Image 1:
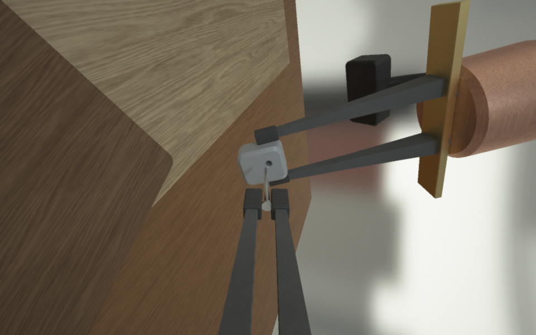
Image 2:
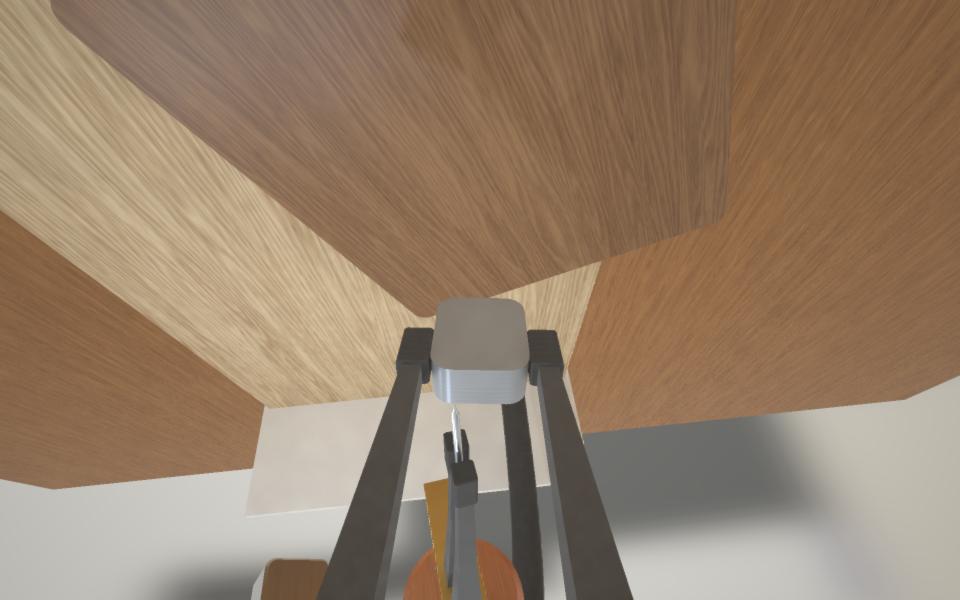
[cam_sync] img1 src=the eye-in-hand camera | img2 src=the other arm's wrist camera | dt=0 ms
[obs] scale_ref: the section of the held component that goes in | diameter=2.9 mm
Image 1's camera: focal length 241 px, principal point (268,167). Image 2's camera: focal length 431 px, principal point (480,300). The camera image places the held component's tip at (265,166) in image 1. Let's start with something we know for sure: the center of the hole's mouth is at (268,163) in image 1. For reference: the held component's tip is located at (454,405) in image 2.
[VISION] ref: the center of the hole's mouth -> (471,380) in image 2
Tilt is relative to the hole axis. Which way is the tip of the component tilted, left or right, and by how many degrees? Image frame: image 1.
Left, 2 degrees
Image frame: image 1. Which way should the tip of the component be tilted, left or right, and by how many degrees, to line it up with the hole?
Right, 2 degrees
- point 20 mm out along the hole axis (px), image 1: (268,180)
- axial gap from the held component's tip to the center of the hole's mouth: 12.7 mm
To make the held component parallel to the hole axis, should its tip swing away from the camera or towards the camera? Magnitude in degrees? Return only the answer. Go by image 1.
away, 2 deg
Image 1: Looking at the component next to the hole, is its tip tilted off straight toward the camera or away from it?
Its tip is tilted off toward the camera.
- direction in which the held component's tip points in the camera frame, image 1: [-0.03, -0.54, 0.84]
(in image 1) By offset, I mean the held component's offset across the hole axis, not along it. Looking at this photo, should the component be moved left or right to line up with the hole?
It should be moved right.
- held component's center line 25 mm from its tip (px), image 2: (458,452)
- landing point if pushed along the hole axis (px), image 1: (265,157)
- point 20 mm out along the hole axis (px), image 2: (471,421)
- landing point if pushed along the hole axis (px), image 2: (453,378)
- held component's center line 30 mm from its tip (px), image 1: (266,197)
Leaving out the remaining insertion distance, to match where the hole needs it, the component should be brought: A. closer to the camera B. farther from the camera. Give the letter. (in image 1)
B
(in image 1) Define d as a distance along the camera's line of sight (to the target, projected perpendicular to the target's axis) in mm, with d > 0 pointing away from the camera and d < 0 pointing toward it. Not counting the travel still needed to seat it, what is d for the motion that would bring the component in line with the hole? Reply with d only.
5.4
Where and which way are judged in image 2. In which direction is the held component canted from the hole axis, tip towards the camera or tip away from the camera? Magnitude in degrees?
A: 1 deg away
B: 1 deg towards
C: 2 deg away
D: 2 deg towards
C
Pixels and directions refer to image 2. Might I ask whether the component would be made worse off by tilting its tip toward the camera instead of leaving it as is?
No
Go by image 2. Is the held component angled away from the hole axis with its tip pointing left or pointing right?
left
